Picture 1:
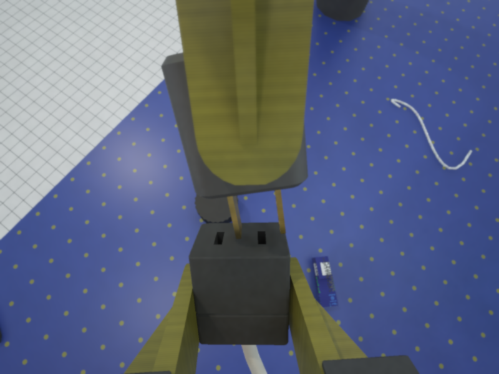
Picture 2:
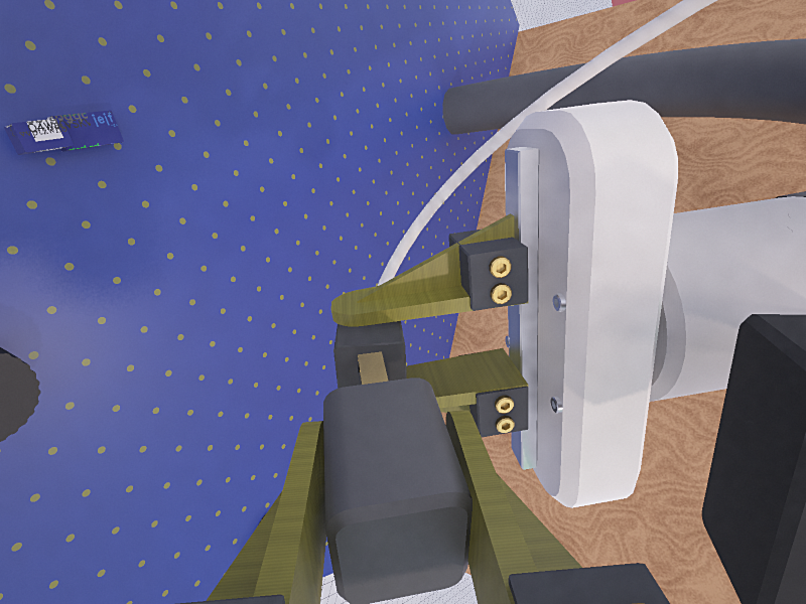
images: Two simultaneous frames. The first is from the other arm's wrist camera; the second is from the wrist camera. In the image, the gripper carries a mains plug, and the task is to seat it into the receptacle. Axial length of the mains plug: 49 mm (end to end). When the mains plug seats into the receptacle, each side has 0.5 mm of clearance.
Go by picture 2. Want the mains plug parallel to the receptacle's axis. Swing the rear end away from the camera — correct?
no

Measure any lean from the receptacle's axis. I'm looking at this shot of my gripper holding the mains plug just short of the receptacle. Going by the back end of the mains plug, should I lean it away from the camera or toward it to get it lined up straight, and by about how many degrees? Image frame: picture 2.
Toward the camera, 7°

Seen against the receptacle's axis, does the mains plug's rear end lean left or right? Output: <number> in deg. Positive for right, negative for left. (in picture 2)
6

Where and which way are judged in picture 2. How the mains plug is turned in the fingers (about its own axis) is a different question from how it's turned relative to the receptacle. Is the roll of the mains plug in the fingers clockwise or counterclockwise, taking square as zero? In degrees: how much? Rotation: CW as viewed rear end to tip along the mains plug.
0°

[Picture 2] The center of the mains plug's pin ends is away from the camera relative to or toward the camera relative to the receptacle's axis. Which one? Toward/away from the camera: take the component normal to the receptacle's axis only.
toward

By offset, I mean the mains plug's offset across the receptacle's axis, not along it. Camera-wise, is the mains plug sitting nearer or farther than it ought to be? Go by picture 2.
nearer

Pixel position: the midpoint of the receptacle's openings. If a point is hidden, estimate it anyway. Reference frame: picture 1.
[240, 237]

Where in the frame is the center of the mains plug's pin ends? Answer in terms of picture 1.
[260, 230]

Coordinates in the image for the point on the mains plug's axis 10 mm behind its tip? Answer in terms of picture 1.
[255, 201]

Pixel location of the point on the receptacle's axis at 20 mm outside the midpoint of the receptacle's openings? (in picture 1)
[237, 173]

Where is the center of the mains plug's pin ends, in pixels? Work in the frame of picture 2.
[371, 373]

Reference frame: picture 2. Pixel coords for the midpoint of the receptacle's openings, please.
[372, 387]

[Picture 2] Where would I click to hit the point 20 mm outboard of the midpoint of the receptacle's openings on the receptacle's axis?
[373, 436]

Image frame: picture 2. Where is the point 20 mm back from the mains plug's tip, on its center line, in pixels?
[381, 429]

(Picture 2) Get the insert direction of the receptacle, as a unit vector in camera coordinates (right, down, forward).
[-0.05, -0.37, 0.93]

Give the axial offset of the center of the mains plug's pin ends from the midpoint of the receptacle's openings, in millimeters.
2 mm

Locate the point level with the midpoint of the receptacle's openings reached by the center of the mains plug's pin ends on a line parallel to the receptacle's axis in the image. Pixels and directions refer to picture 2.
[371, 368]

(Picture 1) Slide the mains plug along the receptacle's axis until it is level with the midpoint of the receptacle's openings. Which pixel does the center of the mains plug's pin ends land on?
[260, 237]

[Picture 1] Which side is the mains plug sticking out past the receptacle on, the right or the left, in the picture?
right

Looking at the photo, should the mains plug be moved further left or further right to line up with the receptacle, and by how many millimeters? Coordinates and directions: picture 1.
Further left, 6 mm
